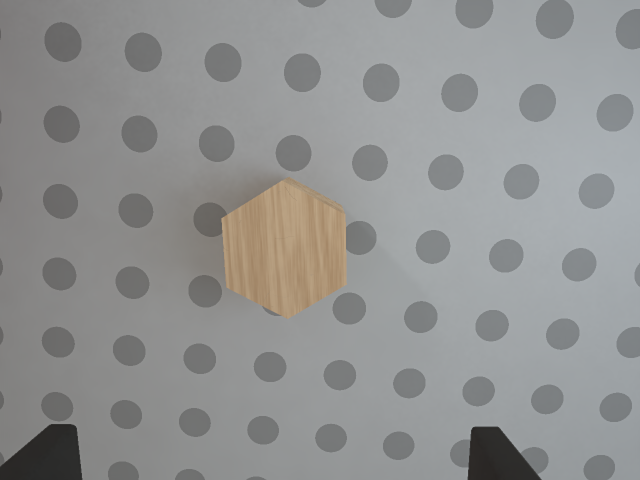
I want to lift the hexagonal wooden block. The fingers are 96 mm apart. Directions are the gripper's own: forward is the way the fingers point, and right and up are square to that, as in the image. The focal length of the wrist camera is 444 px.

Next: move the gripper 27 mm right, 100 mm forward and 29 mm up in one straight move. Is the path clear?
No.

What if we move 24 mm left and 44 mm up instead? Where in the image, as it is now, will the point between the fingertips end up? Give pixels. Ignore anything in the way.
(167, 293)

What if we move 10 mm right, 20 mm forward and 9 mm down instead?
(314, 446)

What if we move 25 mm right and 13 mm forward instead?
(369, 433)

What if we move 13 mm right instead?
(327, 465)

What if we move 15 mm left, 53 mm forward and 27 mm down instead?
(250, 432)

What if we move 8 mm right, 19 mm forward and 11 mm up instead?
(310, 385)

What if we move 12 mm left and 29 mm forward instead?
(246, 402)
